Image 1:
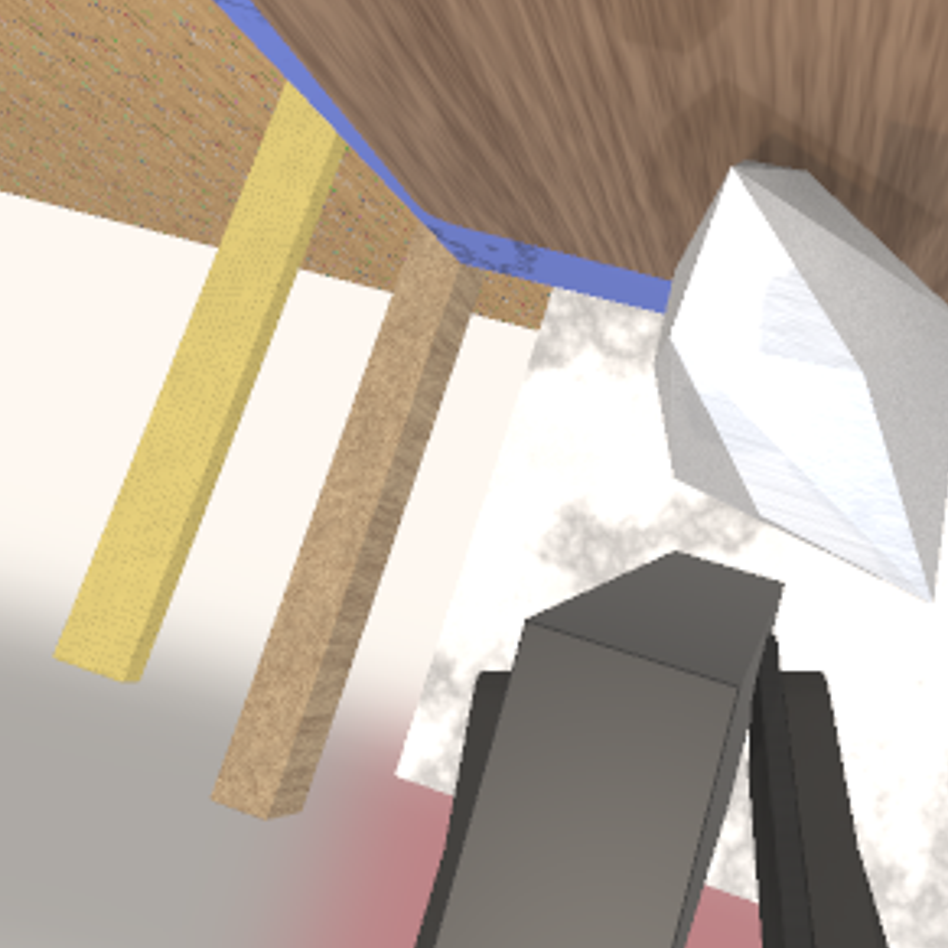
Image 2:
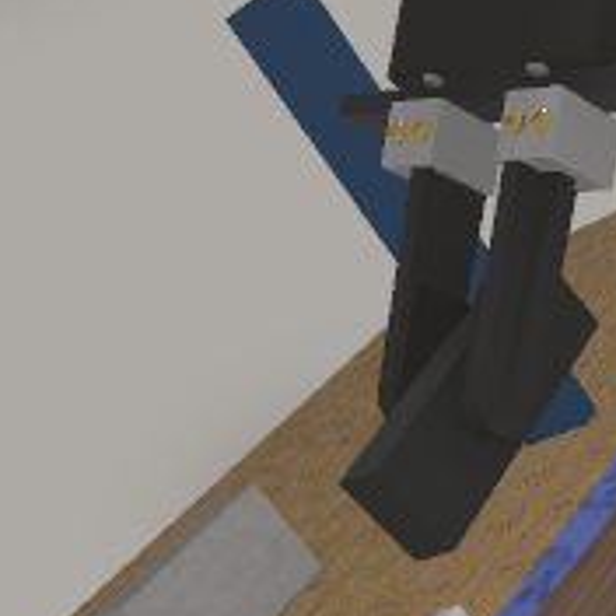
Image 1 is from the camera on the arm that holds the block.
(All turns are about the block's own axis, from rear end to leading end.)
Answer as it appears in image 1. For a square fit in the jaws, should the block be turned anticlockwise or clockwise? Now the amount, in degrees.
Anticlockwise, 16°
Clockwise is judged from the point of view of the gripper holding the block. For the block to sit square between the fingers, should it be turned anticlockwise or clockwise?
Anticlockwise
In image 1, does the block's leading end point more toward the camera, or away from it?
Away
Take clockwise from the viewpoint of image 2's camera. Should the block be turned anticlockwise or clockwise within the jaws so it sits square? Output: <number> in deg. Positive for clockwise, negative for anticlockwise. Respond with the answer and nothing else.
16
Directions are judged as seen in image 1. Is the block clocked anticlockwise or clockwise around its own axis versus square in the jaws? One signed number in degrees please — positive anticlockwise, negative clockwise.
-16
